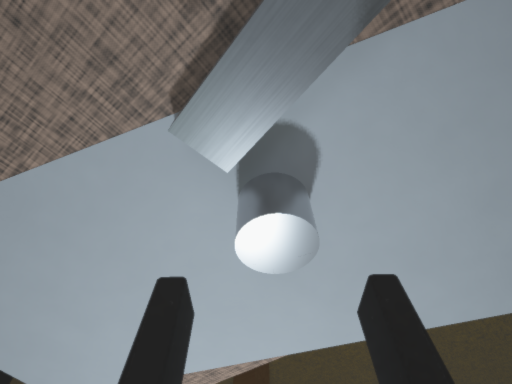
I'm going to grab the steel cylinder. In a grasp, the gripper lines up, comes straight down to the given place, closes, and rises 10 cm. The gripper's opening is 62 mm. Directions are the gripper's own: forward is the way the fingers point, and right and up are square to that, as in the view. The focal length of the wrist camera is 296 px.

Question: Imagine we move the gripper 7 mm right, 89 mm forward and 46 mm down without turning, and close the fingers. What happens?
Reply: It's held firmly, and lifts cleanly.
